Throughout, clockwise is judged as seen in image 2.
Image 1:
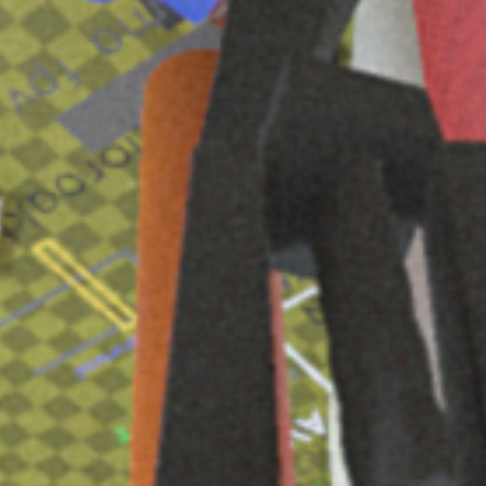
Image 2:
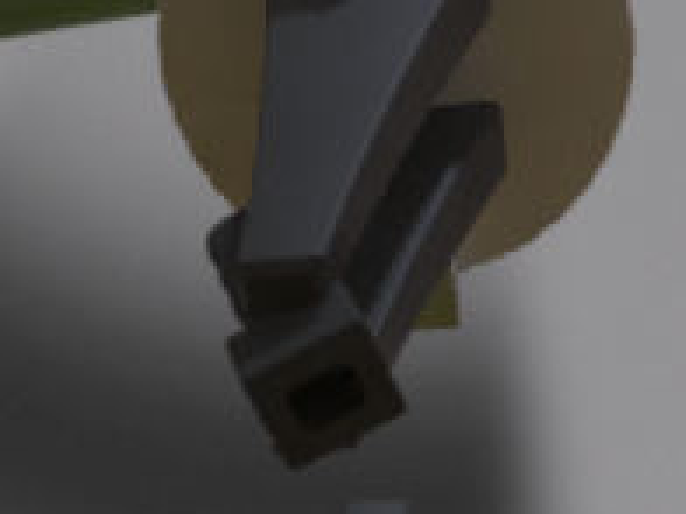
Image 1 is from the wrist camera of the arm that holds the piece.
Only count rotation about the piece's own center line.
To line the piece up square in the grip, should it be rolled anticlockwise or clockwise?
Clockwise
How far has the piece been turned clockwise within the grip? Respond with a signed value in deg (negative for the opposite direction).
-16
